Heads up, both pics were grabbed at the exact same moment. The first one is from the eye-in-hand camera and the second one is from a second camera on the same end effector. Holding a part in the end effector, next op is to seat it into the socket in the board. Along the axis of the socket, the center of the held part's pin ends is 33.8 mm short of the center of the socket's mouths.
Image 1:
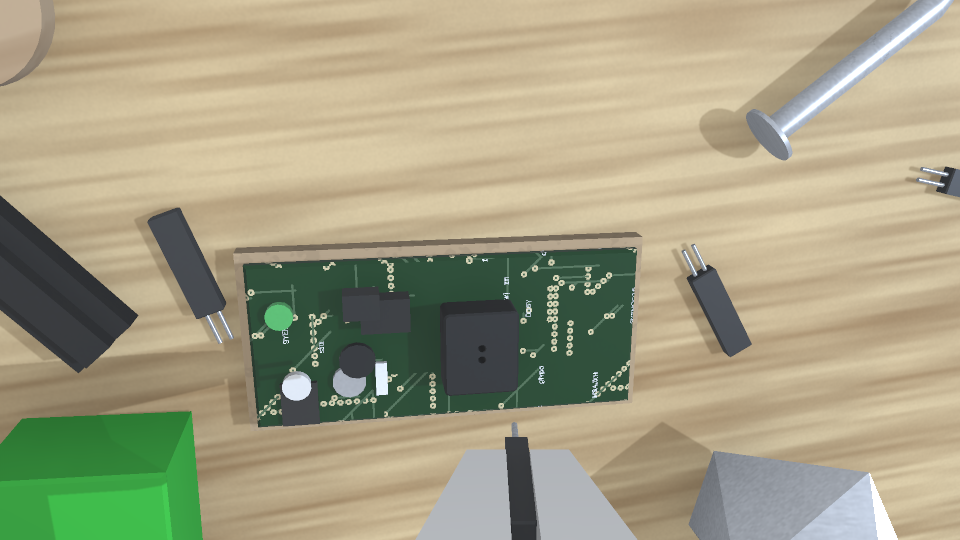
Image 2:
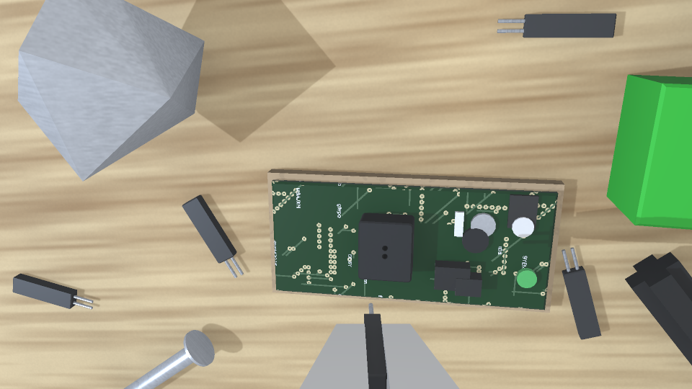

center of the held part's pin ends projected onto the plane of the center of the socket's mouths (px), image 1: (482, 352)
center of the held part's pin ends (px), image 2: (370, 309)
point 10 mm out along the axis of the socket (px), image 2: (381, 266)
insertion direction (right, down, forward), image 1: [-0.16, -0.30, 0.94]
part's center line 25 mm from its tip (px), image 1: (521, 521)
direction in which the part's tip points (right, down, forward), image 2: [0.00, -0.29, 0.96]
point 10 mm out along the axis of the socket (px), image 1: (489, 374)
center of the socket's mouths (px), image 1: (482, 354)

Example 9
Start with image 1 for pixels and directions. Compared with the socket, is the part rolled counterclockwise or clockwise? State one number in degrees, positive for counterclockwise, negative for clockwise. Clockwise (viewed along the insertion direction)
0
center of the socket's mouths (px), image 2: (385, 252)
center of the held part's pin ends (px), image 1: (514, 431)

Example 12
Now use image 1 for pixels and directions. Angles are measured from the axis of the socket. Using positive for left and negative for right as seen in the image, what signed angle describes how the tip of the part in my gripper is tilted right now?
-8°
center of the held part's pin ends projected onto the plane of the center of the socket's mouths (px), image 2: (384, 254)

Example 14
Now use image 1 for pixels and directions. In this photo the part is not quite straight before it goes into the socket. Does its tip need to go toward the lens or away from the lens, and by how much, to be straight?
Toward the lens, 3°

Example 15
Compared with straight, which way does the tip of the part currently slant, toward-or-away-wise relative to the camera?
Away from the camera
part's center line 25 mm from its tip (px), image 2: (375, 374)

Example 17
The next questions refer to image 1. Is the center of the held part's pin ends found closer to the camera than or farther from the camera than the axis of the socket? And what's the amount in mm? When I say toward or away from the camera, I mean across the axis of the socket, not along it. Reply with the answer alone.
closer, 0.4 mm
